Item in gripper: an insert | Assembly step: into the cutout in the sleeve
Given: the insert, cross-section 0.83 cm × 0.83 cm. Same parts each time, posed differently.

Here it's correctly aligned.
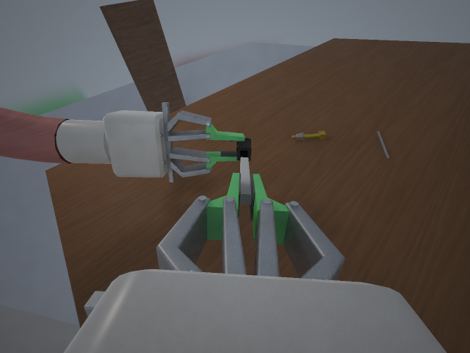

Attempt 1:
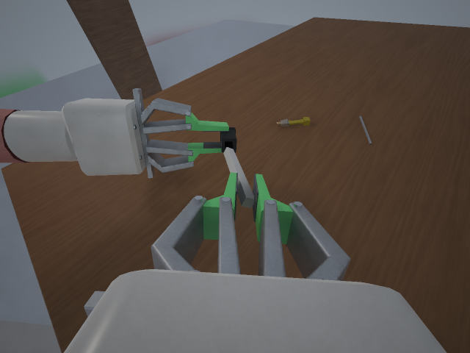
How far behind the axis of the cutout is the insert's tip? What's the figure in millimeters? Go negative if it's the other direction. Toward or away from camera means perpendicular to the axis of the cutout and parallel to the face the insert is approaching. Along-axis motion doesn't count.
1.0
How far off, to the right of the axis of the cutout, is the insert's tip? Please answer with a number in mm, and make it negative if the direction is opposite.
-1.3
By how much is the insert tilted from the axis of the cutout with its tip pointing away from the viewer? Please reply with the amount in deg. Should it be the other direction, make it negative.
-7
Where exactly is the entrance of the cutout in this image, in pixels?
(229,145)
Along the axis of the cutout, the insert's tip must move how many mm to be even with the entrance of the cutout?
Unclear at this size: roughly 10 to 33 mm. A closer look would help.

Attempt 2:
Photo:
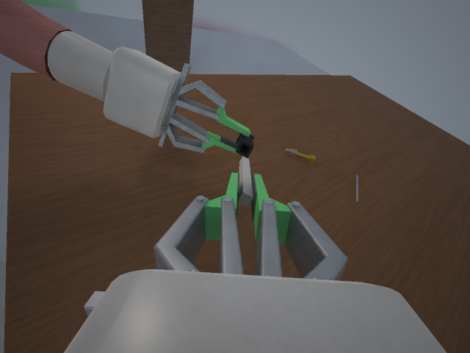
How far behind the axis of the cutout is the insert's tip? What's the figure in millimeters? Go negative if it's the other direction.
4.8
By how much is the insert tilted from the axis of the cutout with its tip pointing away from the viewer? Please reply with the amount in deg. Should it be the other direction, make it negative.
2
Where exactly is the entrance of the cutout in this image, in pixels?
(244,149)
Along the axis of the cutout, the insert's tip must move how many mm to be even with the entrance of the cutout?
Unclear at this size: roughly 20 to 45 mm. A closer look would help.

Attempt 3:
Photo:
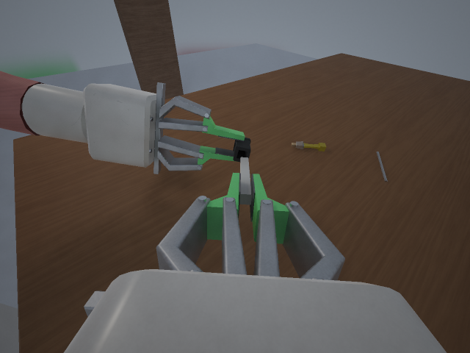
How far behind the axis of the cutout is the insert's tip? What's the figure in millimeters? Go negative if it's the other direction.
6.4
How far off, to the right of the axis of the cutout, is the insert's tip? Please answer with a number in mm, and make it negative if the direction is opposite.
2.5
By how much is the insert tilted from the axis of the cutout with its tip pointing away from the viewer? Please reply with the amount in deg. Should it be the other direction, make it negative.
0
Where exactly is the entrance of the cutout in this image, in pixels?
(241,155)
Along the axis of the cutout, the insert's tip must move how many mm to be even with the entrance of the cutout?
Unclear at this size: roughly 0 to 19 mm. A closer look would help.

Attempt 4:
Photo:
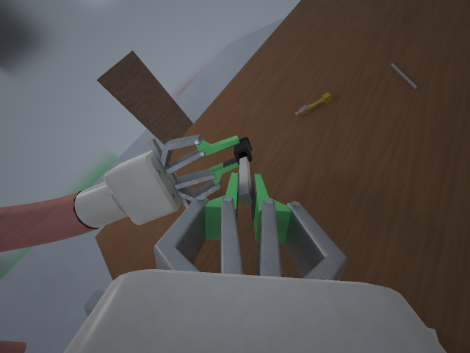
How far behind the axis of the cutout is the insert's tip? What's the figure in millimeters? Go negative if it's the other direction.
3.5
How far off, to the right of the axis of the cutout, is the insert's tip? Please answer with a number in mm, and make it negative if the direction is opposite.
1.4
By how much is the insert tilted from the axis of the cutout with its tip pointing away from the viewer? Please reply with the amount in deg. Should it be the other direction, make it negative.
0
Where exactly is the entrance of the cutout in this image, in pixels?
(242,156)
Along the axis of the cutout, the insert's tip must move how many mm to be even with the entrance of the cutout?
Unclear at this size: roughly 0 to 23 mm. A closer look would help.

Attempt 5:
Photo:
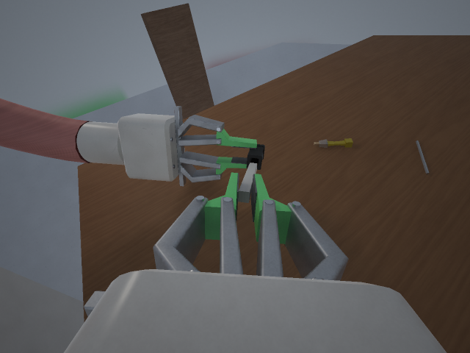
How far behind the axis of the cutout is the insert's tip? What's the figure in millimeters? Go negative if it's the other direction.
2.0
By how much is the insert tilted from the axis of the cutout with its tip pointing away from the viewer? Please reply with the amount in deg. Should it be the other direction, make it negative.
5
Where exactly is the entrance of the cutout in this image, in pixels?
(254,162)
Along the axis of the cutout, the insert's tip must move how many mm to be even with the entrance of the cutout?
Unclear at this size: roughly 4 to 27 mm. A closer look would help.

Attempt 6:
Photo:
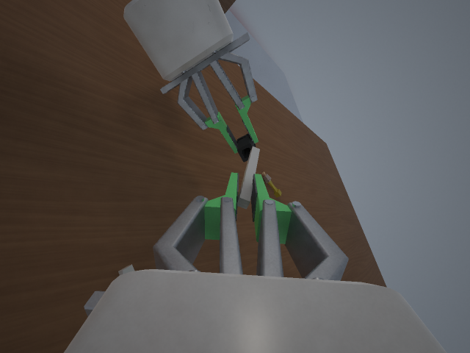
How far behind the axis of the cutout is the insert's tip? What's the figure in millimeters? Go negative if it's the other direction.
-3.2
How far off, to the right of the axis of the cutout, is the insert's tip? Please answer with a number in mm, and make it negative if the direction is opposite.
8.8
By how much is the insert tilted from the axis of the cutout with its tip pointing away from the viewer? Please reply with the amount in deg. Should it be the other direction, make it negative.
-10
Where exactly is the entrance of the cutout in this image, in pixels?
(246,152)
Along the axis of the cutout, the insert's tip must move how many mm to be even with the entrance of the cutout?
Unclear at this size: roughly 3 to 26 mm. A closer look would help.
